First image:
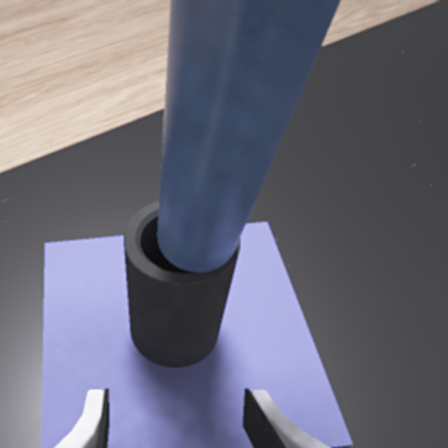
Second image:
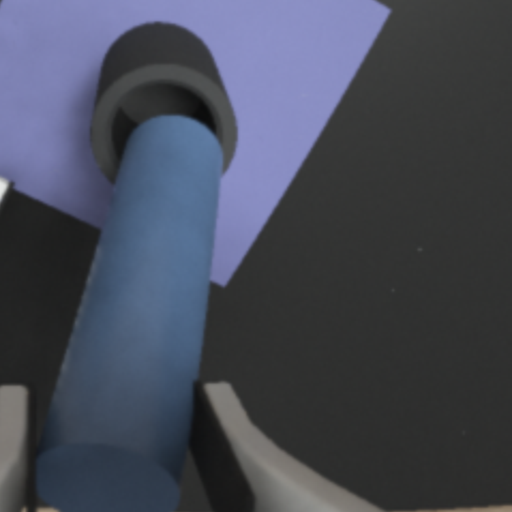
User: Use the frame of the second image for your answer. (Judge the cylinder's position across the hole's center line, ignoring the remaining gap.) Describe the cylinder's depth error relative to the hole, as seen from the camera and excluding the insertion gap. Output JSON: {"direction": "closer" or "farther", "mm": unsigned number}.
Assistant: {"direction": "farther", "mm": 5.2}
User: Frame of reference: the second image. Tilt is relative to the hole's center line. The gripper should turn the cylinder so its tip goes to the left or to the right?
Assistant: So the tip goes to the left.
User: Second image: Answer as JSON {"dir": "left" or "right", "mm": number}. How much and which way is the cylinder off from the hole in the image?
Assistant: {"dir": "right", "mm": 2.0}
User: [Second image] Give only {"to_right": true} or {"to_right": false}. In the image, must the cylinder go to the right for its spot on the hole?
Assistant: {"to_right": false}
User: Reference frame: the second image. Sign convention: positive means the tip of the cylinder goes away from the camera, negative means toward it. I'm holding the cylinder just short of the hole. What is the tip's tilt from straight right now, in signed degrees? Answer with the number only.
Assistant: -12
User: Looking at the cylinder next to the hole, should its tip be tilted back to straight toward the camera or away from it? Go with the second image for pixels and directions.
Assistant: Its tip should be tilted back away from the camera.
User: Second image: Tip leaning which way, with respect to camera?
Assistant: Toward the camera.
